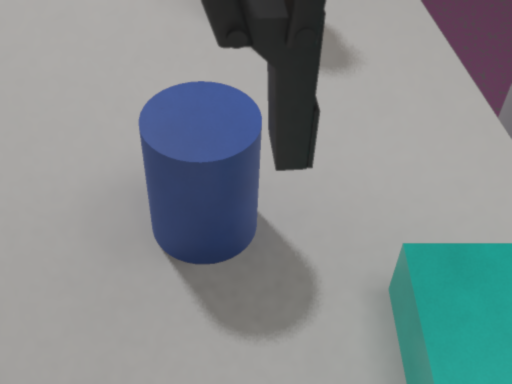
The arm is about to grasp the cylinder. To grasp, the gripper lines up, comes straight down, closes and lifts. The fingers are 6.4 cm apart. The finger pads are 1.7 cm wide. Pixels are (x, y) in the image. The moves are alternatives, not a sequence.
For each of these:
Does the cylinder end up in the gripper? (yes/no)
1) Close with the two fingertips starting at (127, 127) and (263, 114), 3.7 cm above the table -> no
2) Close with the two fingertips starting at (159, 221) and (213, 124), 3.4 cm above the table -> yes
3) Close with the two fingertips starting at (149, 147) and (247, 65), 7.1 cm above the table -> no
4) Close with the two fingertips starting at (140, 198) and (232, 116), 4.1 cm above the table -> yes
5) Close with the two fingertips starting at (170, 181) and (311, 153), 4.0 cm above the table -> no
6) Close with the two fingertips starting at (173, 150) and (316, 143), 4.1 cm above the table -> no
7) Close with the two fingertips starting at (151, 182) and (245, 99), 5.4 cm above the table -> yes
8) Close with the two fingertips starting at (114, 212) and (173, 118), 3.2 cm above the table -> no
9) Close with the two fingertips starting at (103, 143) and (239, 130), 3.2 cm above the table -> no
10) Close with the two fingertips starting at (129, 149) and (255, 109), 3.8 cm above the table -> no
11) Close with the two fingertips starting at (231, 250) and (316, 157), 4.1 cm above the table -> no
